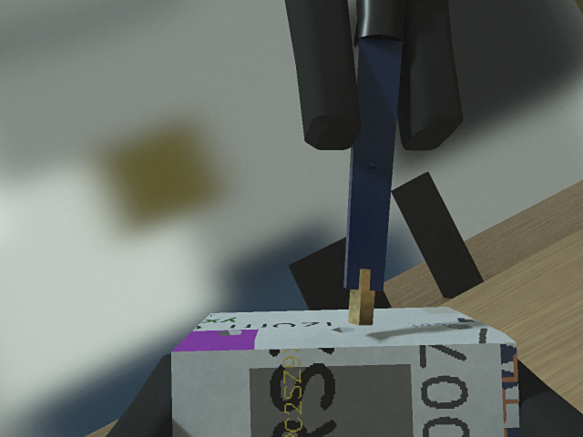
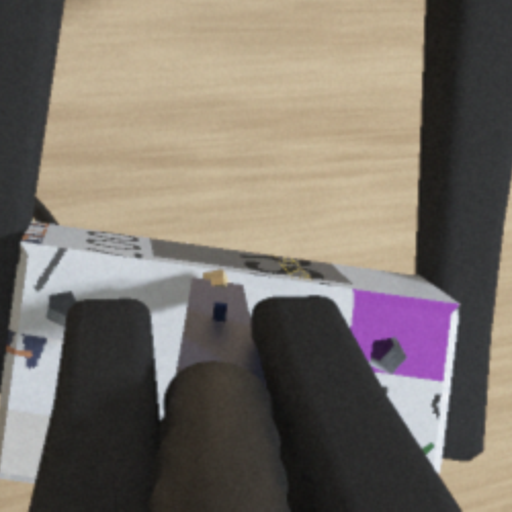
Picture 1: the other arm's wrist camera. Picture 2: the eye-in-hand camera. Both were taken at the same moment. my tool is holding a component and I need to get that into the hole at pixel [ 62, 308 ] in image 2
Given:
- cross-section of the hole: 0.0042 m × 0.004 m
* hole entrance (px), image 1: [459, 326]
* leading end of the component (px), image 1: [360, 323]
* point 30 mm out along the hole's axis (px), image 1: [451, 136]
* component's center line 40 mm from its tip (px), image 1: [378, 52]
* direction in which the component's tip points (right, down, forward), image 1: [-0.07, 1.00, -0.04]
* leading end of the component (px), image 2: [216, 284]
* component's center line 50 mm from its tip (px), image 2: [218, 456]
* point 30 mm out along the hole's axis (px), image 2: [44, 398]
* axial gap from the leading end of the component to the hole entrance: 2.0 mm
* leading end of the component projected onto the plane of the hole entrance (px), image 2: [214, 280]
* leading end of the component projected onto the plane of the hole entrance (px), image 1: [361, 337]

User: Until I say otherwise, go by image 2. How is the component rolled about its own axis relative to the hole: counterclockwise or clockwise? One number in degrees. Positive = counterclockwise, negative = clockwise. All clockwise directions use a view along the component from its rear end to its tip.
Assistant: 1

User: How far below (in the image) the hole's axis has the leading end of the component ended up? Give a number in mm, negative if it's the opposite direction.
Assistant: -3.2

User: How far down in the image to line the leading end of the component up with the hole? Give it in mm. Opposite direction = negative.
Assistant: 3.2

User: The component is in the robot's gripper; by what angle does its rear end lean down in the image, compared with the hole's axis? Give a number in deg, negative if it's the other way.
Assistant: -1

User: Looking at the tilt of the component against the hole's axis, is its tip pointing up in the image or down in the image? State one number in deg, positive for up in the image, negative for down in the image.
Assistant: -1

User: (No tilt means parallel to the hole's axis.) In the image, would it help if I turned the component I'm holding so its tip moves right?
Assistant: No

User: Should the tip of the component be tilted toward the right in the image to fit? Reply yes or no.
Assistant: no

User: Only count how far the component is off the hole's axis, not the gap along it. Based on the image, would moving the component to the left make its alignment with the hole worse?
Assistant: No

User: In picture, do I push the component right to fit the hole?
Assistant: No

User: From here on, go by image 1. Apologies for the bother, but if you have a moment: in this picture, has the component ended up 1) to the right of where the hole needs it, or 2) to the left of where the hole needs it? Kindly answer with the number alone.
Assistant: 2

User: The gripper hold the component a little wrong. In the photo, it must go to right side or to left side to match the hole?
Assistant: Right side
